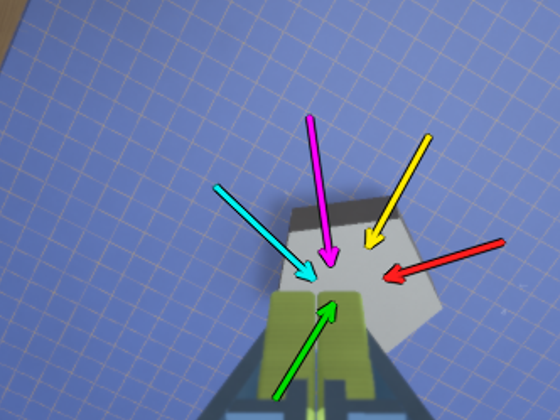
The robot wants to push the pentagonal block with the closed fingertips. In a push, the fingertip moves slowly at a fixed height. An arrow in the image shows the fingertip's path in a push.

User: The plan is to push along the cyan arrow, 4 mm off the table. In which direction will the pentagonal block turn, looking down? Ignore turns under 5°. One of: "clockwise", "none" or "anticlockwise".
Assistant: anticlockwise
